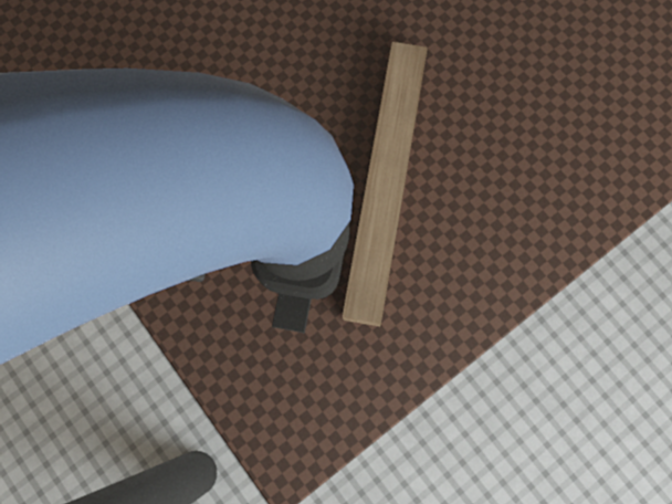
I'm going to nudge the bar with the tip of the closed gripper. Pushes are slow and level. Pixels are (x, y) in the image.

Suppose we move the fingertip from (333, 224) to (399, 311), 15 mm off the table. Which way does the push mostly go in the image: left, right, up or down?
down

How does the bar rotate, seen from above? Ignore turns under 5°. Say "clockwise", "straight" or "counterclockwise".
counterclockwise
